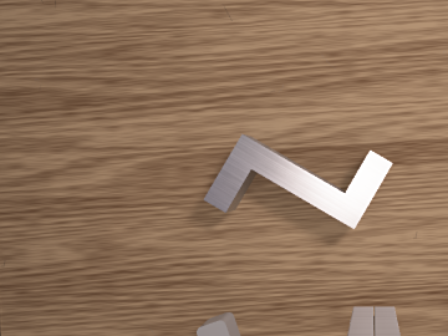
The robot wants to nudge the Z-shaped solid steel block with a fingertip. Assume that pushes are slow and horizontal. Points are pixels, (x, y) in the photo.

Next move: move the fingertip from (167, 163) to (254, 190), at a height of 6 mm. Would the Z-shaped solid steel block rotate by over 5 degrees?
Yes
